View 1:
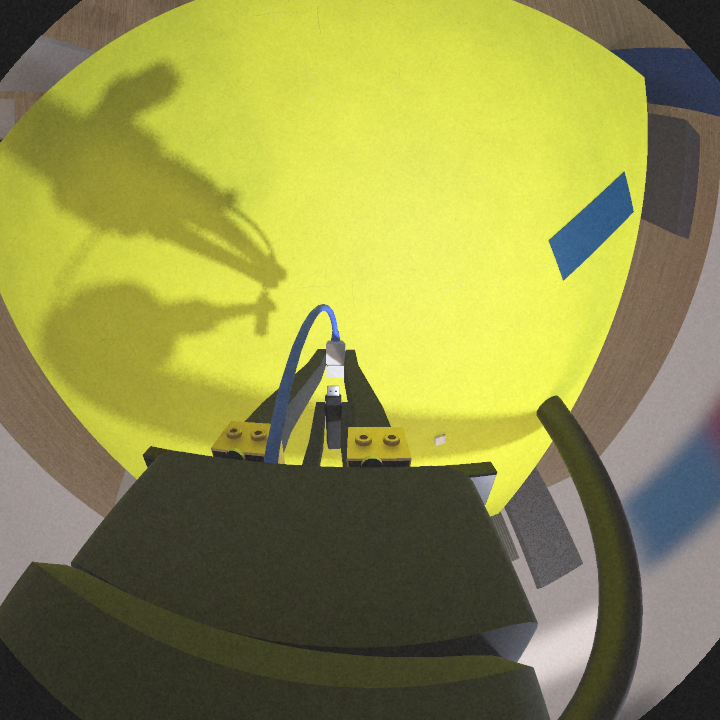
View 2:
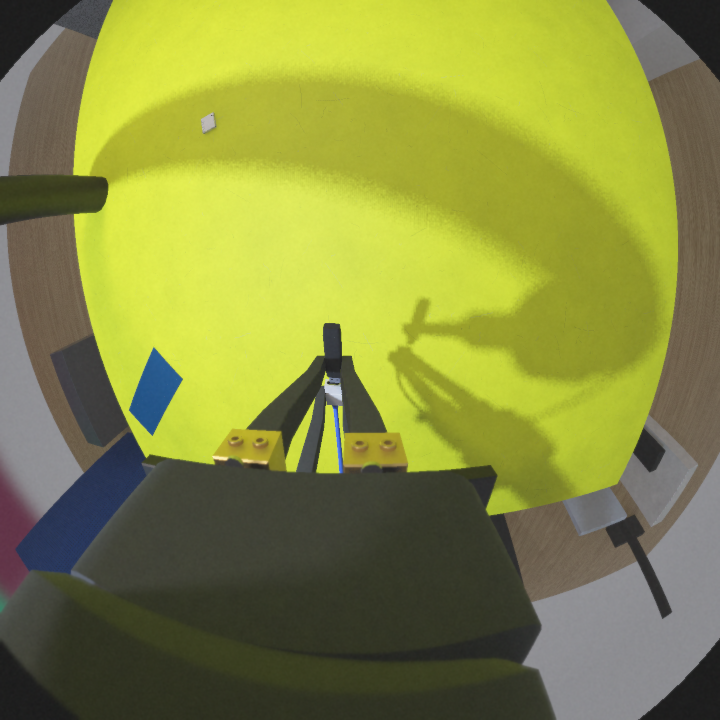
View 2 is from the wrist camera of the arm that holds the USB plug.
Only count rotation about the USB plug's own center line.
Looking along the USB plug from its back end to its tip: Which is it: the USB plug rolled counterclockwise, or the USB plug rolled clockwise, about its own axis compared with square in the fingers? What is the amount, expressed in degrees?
6° clockwise

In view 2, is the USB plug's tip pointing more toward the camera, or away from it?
Away
